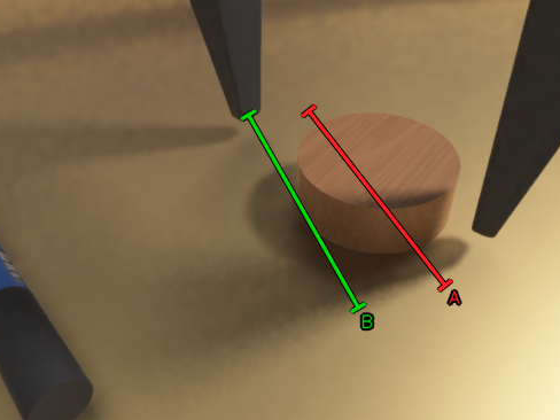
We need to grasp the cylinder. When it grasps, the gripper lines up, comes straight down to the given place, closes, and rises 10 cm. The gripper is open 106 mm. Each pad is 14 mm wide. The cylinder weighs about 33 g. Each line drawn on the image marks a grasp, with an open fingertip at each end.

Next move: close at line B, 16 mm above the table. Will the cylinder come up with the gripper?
No.
